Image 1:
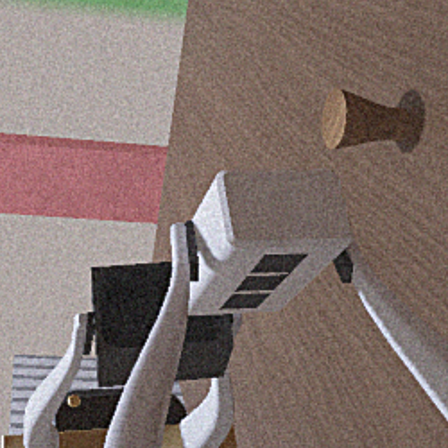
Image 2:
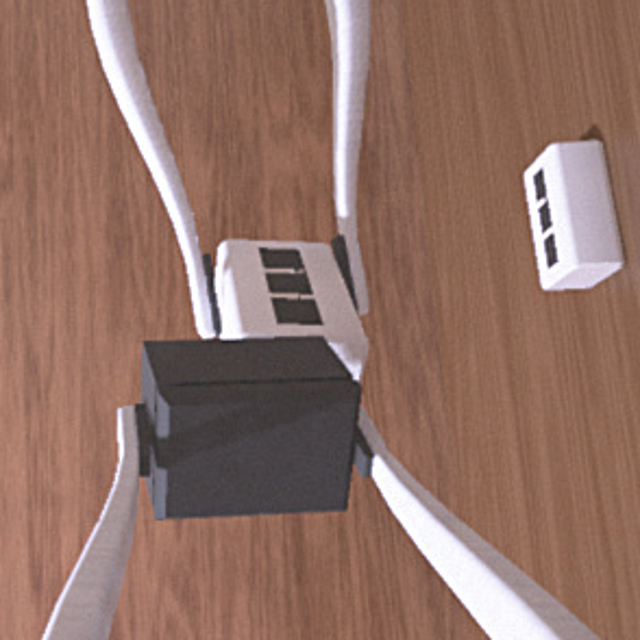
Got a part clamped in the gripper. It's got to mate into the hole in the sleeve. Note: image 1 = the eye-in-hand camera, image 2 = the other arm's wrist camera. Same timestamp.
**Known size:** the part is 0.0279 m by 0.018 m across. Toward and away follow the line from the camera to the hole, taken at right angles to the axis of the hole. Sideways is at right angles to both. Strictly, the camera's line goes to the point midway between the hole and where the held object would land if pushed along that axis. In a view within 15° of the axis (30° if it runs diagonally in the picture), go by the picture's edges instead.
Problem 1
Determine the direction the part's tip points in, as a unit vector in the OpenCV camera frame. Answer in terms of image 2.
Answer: [-0.04, 0.51, -0.86]

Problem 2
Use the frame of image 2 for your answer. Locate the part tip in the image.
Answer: (298, 373)

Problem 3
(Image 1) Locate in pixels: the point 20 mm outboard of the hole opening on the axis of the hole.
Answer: (165, 267)

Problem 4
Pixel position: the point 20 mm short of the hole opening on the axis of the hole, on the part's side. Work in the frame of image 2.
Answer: (209, 354)

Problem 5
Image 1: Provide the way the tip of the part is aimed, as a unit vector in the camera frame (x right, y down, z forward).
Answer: [-0.17, 0.50, 0.85]

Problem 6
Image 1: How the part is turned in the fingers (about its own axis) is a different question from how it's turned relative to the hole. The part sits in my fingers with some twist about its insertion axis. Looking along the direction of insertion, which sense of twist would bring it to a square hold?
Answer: Clockwise

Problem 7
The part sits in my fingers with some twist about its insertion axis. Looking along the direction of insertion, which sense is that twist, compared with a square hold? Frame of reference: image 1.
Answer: Counterclockwise

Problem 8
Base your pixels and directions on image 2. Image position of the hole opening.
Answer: (229, 396)

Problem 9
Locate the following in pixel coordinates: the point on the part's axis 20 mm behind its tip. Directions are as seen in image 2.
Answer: (285, 324)

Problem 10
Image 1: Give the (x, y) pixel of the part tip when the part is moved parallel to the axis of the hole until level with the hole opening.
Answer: (222, 298)

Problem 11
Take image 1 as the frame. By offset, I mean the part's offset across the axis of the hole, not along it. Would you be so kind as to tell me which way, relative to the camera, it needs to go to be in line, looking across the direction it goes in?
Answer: Toward the camera

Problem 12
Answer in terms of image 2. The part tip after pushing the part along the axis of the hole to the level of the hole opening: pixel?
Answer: (312, 395)

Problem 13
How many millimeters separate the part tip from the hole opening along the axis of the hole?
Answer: 9.9 mm

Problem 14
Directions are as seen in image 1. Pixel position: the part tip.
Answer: (227, 281)

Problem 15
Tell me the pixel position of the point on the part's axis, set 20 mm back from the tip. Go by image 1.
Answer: (249, 251)

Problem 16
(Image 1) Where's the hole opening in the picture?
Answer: (160, 304)

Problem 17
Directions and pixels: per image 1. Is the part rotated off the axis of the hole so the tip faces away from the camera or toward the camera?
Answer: Away

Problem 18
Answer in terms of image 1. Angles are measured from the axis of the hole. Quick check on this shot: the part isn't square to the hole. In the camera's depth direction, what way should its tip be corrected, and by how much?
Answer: Toward the camera, 6°

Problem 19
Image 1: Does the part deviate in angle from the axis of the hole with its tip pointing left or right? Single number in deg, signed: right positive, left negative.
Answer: -9

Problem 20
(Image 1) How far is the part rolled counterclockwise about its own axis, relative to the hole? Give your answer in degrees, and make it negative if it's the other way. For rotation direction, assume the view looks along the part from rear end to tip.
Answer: 1

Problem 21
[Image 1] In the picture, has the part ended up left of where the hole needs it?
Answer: No

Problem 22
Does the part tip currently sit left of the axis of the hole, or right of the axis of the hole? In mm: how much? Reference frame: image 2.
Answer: Right, 14.5 mm

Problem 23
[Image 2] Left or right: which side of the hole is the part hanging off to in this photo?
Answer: right
